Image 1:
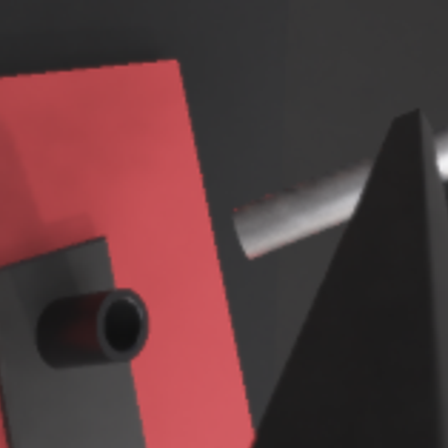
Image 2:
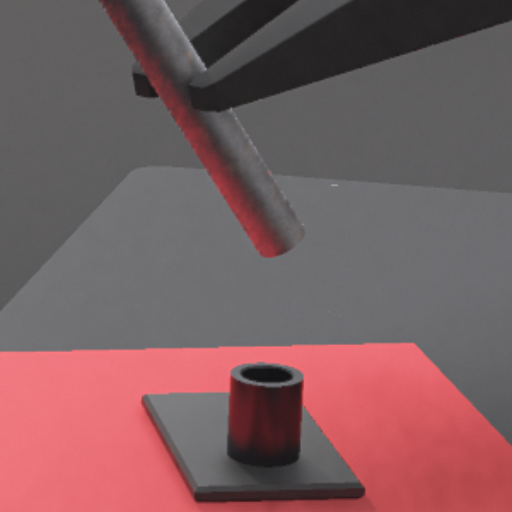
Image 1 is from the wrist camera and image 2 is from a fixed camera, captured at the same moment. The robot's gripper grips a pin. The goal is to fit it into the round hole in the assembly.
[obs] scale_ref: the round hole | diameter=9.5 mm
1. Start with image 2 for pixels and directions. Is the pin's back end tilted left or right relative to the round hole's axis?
Left
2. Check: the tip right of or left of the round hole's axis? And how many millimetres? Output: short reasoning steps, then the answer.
Tip at (281, 240), round hole at (267, 374)
Gap along the axis ≈ 29.8 mm
Pushed straight in, it lands at (273, 397)
Its miss has a component of 7.8 px right
Scale that way ≈ 5.55 px/mm
Offset = 7.8 / 5.55 = 1.4 mm
So: Right, 1.4 mm
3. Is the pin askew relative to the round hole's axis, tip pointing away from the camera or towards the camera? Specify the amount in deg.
Away, 18°
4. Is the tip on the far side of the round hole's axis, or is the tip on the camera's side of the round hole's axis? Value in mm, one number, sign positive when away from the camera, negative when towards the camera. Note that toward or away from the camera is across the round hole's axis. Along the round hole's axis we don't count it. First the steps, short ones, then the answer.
Image 2: tip at (281, 240), round hole at (267, 374)
Image 1: tip at (240, 234), round hole at (124, 324)
Let g be the gap along the axis, d the offset away from image 2's camera, and s the offset to the right in image 2
s ≈ 1.4 mm
In image 2 it looks 24.0 mm out along the axis: 0.94 g + 0.33 d = 24.0
In image 1 it looks -12.7 mm across the axis (down is positive): 1.0 d - 0.06 s = -12.7
Solving: g = 30.0 mm, d = -12.6 mm
So: -12.6
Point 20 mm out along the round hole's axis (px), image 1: (205, 313)
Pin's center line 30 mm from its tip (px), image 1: (397, 172)
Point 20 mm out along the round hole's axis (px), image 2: (272, 272)
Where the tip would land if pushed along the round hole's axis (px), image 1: (118, 256)
